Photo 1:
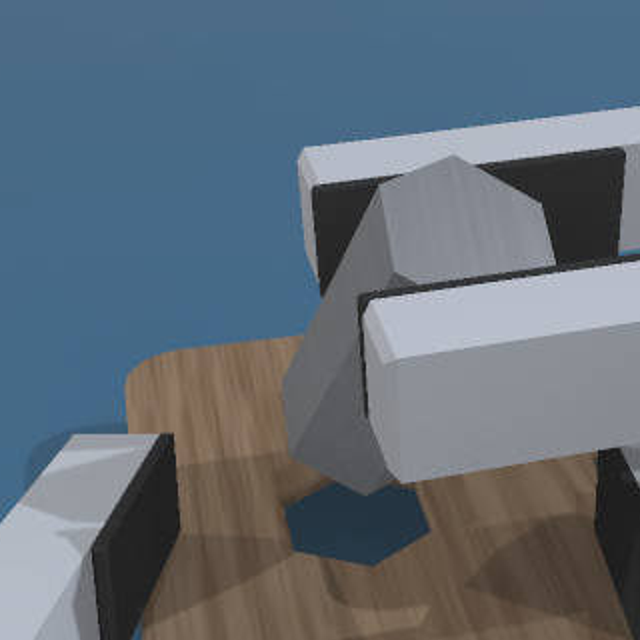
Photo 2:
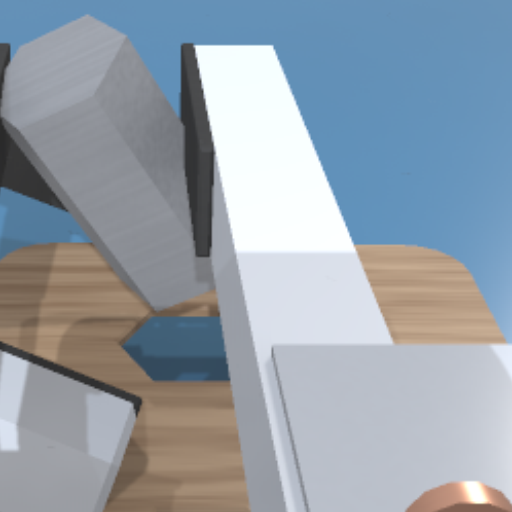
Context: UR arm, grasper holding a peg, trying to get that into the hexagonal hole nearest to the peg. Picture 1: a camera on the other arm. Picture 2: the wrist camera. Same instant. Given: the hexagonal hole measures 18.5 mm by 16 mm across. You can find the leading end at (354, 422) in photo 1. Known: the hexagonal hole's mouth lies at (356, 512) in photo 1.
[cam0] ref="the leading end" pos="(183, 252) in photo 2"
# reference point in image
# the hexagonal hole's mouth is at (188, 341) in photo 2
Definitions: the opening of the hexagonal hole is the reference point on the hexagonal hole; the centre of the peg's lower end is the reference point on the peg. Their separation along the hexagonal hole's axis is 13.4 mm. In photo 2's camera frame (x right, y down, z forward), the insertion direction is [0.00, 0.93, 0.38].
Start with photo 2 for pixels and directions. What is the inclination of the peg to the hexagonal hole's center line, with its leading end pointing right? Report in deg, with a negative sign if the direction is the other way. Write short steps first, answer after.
Leading end at (183, 252)
30 mm back along its center line: (67, 88)
If it were straight, that would be at (188, 29)
The difference has a component of 116.1 px left
At about 8.73 px/mm, that's 116.1 / 8.73 = 13.3 mm
Its rear end leans asin(13.3 / 30) = 26° that way, so its leading end points right
Answer: 26
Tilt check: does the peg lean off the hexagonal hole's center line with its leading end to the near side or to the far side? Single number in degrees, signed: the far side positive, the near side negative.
18
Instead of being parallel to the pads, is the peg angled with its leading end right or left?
Right
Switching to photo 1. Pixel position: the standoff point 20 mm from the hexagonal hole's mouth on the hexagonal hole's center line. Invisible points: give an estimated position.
(350, 365)
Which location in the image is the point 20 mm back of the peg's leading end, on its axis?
(418, 319)
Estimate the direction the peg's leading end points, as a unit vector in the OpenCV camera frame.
[-0.34, 0.45, 0.83]
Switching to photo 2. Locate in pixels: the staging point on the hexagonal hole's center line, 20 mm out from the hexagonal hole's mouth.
(192, 206)
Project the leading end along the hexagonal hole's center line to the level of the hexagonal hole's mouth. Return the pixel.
(180, 341)
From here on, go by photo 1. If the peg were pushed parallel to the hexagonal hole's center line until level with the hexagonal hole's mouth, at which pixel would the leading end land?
(358, 517)
